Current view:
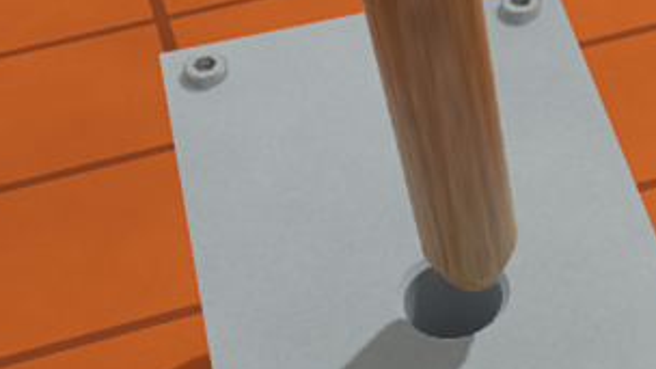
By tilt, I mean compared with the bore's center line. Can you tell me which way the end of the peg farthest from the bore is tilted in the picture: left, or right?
Left
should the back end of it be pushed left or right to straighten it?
right
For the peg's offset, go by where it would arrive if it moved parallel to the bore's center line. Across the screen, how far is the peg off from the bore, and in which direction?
2.9 mm to the right
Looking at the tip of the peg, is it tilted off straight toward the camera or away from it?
Away
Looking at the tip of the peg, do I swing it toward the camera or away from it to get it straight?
Toward
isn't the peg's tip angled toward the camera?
no
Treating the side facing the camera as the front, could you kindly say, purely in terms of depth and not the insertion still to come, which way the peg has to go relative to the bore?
Toward the back
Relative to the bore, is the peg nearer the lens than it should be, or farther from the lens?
Nearer
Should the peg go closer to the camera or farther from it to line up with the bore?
Farther
